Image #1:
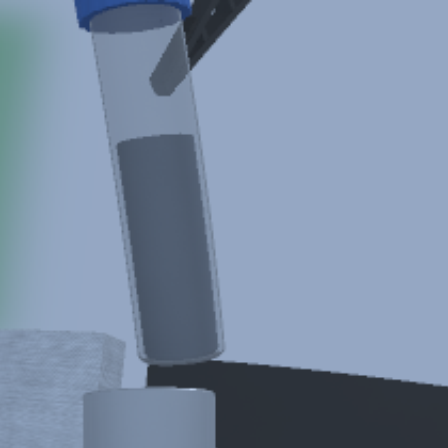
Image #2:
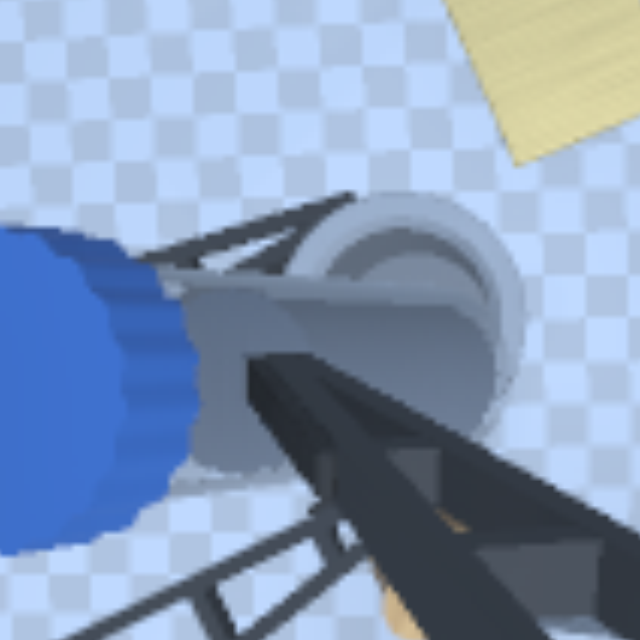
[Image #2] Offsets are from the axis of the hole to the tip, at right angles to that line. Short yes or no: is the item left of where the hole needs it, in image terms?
No
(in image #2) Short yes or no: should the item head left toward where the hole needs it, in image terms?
Yes
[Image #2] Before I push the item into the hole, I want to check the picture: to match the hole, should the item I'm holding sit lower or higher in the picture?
higher
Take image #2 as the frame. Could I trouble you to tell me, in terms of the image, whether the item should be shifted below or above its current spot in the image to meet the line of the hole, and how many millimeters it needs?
Above, 7 mm
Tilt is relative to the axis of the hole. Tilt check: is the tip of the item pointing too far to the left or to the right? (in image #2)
right
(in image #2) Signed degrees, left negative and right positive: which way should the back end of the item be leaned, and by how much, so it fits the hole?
+19°
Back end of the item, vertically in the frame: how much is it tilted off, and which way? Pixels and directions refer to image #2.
2°, down
